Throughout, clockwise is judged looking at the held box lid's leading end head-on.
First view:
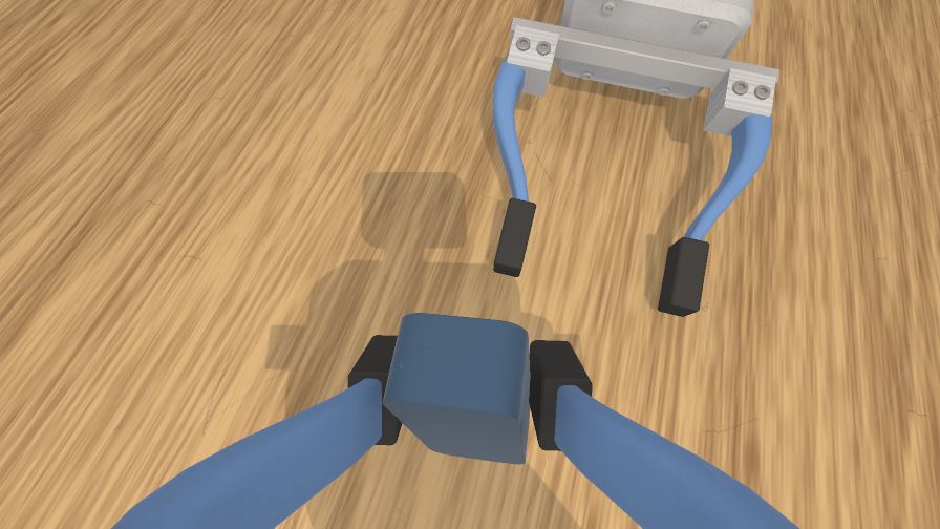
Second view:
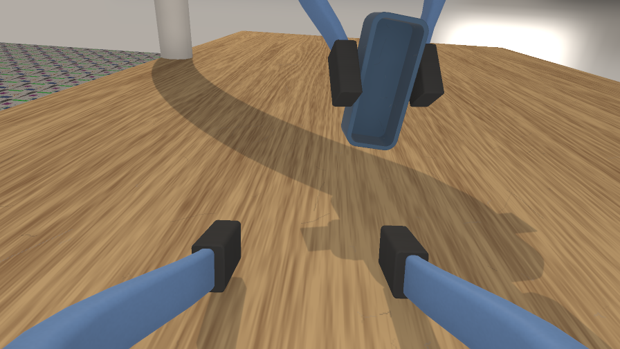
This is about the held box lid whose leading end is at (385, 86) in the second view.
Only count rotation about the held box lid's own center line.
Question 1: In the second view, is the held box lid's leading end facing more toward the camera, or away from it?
Toward

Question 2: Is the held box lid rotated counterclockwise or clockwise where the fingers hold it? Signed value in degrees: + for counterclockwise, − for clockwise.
-7

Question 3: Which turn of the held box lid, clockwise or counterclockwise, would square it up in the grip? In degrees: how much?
Counterclockwise, 7°
